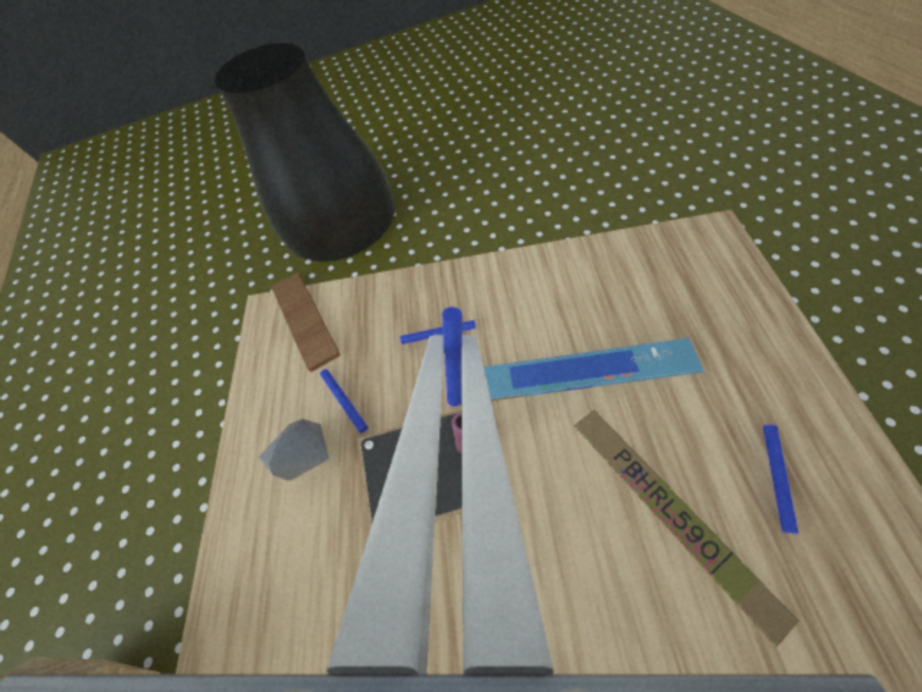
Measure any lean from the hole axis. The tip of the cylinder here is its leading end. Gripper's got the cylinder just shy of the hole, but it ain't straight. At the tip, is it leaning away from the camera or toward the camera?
Toward
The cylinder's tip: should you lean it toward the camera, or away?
away
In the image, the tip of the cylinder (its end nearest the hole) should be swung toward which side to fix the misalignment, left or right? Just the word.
right
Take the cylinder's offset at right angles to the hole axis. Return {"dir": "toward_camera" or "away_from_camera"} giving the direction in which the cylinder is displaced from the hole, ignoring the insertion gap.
{"dir": "away_from_camera"}
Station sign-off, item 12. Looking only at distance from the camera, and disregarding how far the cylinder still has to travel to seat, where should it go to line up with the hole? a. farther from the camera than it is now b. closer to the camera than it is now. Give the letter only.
b
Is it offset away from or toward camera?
Away
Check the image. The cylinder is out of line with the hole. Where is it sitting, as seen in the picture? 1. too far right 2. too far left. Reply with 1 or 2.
2
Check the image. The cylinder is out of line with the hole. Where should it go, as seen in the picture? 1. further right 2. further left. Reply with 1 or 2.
1
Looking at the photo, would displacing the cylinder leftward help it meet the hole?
No
